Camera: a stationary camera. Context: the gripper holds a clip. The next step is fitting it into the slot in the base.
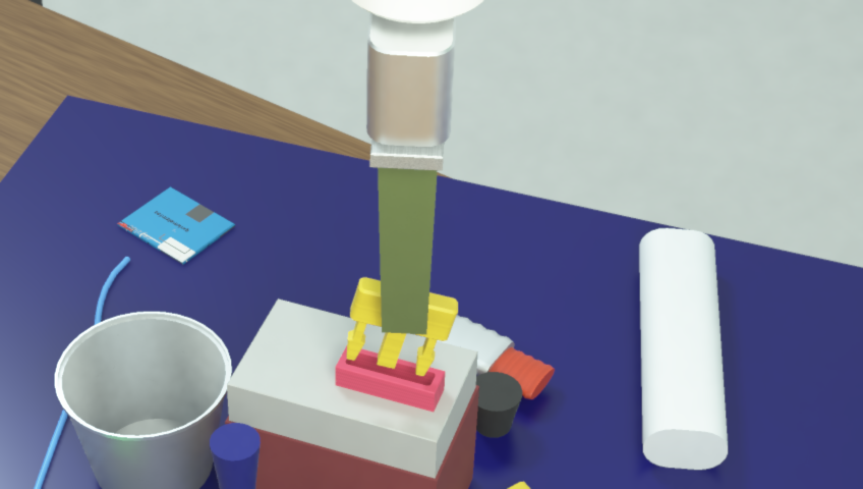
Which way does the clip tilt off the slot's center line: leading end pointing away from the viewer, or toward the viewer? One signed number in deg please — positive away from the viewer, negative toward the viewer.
-5
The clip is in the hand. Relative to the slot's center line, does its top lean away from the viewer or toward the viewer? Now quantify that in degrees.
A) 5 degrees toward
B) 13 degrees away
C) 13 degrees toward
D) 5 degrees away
D
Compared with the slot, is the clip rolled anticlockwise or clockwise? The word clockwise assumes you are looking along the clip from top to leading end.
anticlockwise
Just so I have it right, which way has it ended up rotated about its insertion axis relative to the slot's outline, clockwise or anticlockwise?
Anticlockwise
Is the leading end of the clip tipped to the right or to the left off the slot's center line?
left
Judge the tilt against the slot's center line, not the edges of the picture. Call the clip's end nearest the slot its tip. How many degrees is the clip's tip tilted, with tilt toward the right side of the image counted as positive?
-14°
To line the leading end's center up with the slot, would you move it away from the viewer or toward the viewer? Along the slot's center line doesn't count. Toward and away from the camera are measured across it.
away
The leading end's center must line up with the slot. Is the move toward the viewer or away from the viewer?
away
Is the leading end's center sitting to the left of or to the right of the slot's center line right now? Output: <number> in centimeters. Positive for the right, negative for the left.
-0.18
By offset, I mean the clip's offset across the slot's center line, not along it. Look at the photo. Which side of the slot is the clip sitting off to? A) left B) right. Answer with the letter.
A
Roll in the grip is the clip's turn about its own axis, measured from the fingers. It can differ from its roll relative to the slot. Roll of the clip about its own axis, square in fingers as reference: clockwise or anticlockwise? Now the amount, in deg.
clockwise, 1 degree
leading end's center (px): [385, 362]
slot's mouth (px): [390, 368]
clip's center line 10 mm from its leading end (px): [392, 343]
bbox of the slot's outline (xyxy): [344, 350, 436, 386]
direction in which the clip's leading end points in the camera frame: [-0.27, 0.77, 0.57]
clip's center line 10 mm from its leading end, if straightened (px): [386, 344]
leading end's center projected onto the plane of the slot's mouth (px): [385, 378]
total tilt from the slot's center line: 15 degrees
